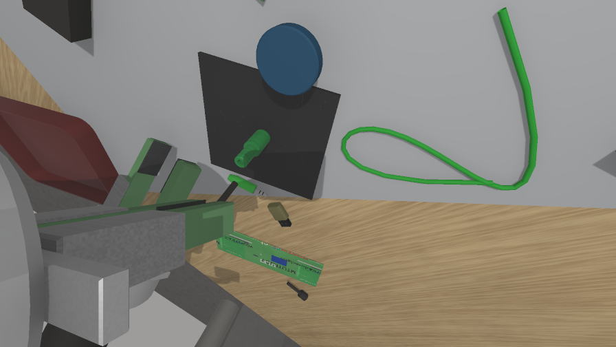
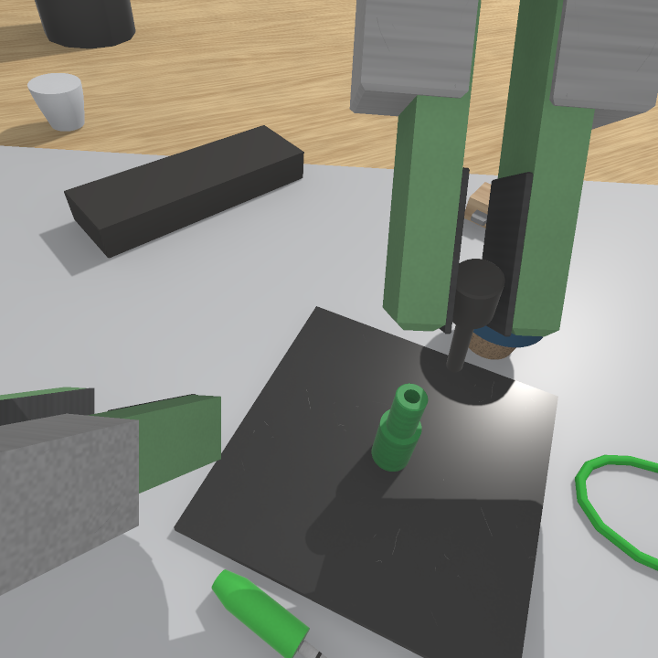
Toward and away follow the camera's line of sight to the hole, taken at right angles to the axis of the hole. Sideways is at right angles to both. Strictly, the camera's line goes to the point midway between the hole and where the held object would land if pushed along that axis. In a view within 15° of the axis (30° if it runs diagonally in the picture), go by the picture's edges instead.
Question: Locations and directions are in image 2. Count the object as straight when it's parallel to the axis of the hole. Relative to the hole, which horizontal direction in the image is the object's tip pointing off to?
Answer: Right
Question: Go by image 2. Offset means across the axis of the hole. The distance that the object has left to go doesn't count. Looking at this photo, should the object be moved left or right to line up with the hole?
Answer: It should be moved left.
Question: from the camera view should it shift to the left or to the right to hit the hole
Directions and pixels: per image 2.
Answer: to the left
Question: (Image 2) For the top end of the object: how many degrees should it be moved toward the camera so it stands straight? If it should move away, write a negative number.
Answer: -12°
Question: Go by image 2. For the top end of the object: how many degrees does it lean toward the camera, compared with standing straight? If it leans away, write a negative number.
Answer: +12°
